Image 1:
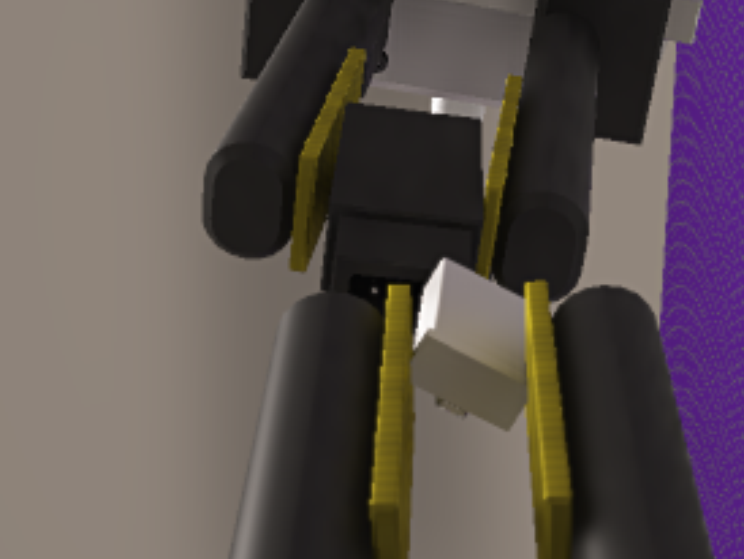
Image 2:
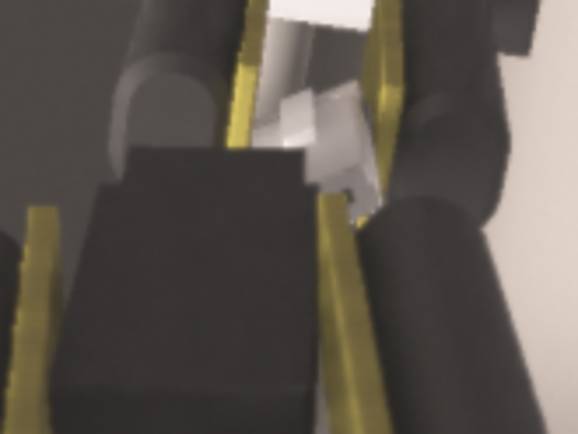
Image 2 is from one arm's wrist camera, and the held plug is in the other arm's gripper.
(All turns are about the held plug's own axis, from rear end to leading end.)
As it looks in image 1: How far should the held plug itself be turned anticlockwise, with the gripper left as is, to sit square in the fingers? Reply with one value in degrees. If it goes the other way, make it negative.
30
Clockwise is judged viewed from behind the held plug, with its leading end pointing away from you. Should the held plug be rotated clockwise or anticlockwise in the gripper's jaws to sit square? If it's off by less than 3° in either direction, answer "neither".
anticlockwise
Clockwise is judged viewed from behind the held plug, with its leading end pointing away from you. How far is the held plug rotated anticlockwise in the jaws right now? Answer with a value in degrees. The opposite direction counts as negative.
-30
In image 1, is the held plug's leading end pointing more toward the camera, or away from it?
away
